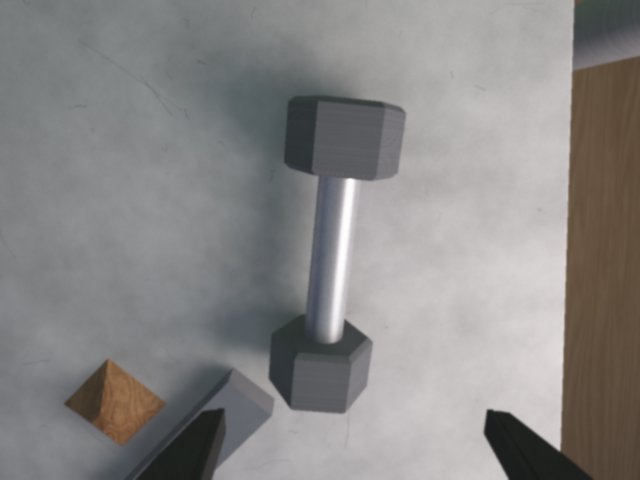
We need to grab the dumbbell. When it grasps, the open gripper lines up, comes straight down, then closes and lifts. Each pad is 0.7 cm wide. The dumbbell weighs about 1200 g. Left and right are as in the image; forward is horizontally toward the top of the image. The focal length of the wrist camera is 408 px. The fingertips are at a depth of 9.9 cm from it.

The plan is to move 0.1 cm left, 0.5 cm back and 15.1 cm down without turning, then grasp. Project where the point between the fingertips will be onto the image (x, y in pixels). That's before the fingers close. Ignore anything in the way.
[330, 254]

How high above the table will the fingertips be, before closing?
2.3 cm

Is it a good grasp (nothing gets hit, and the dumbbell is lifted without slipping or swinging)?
Yes
